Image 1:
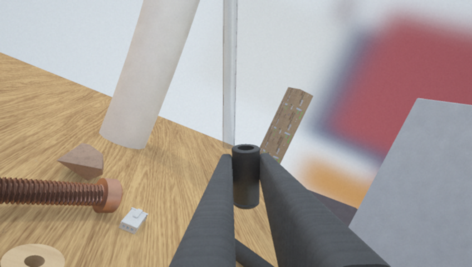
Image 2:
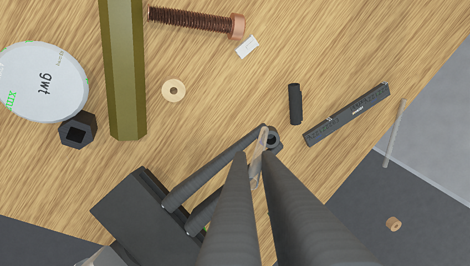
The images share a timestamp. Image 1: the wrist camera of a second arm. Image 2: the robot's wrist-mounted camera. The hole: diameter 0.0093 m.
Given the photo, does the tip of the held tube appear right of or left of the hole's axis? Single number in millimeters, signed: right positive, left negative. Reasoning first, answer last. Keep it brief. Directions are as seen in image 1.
Tip at [228, 146], hole at [245, 147]
Gap along the axis ≈ 0.6 mm
Pushed straight in, it lands at [228, 147]
Its miss has a component of 17.2 px left
Scale that way ≈ 1.8 px/mm
Offset = 17.2 / 1.8 = 9.6 mm
Answer: -9.6
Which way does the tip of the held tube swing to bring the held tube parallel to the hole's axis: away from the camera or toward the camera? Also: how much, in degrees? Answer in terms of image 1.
Toward, 7 degrees
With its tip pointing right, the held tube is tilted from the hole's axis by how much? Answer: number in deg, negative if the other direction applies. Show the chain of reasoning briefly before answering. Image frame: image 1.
Tip at [228, 146]
50 mm back along its center line: [229, 53]
If it were straight, that would be at [226, 52]
The difference has a component of 3.2 px right
At about 2.0 px/mm, that's 3.2 / 2.0 = 1.6 mm
Its rear end leans asin(1.6 / 50) = 2° that way, so its tip points left
Answer: -2
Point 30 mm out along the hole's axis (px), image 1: [245, 93]
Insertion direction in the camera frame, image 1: [0.01, 0.97, 0.26]
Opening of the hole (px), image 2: [270, 139]
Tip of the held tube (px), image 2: [264, 130]
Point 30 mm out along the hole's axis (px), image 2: [272, 146]
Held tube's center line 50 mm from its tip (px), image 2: [260, 148]
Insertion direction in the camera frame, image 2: [0.08, -0.16, 0.98]
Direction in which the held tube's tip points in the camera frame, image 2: [0.15, -0.26, 0.95]
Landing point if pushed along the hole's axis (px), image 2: [264, 130]
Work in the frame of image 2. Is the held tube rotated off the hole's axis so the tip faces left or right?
Right
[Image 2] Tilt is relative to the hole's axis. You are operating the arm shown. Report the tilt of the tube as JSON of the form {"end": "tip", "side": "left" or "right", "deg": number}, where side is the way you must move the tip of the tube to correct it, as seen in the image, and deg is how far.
{"end": "tip", "side": "left", "deg": 4}
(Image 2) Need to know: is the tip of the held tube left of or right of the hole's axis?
Left
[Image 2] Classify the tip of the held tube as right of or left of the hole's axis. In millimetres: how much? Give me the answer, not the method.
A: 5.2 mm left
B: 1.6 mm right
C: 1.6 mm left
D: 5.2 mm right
A
